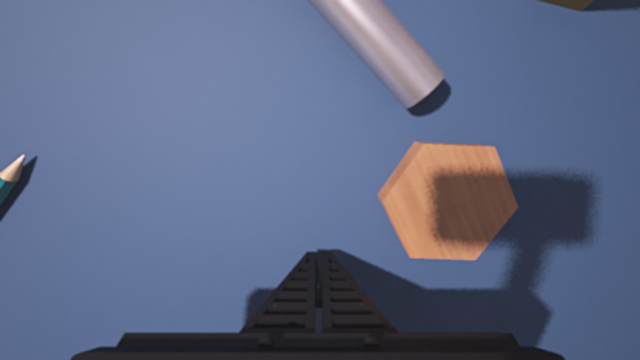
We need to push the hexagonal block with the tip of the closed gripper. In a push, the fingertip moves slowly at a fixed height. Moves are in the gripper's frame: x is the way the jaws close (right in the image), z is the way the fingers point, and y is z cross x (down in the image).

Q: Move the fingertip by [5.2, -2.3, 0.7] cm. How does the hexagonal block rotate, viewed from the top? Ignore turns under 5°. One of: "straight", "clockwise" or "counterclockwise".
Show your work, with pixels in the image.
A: The push goes from [318, 255] to [424, 211].
In the image, it goes mostly right.
The center of mass is at [445, 200].
The push's line passes through the center of mass.
Pushing right, through the center of mass, slides it with almost no turn.
Answer: straight

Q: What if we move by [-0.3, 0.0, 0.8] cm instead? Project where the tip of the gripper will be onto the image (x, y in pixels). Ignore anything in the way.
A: [312, 245]

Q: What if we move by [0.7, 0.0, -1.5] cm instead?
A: [334, 278]

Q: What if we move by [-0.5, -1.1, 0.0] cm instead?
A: [309, 239]

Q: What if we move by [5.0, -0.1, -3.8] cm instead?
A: [446, 322]

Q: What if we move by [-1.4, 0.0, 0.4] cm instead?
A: [291, 250]
